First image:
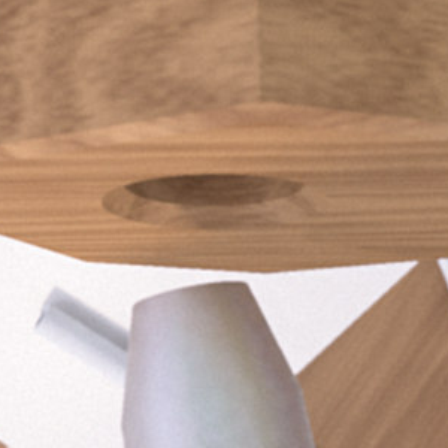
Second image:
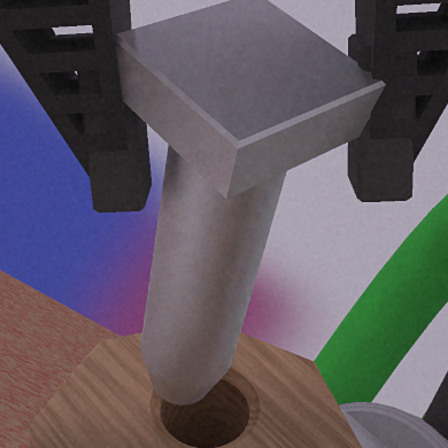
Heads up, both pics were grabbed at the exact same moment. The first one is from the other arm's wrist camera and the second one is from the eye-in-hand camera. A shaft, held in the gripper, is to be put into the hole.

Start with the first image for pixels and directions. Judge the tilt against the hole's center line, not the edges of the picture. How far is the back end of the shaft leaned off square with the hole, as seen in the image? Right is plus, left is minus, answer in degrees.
11°
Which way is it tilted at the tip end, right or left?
left
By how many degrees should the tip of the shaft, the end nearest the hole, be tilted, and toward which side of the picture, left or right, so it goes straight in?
11° to the right
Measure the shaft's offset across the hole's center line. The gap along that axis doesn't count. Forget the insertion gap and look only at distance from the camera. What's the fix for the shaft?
Move it toward the camera.
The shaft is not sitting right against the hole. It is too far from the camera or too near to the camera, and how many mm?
Too far from the camera, by 4.0 mm.
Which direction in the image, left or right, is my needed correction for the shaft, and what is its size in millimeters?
Right, 2.3 mm
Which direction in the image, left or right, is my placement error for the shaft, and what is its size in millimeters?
Left, 2.3 mm
